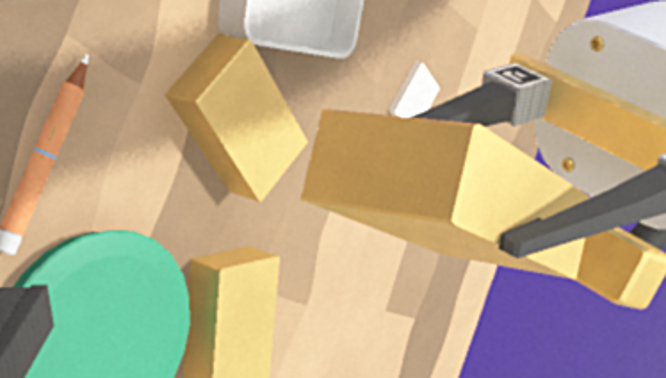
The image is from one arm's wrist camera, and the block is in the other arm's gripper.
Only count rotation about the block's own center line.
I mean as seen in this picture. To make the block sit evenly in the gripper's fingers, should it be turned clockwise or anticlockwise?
clockwise
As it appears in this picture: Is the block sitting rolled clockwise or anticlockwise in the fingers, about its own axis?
anticlockwise
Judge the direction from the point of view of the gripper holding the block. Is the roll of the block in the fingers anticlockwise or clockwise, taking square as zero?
clockwise
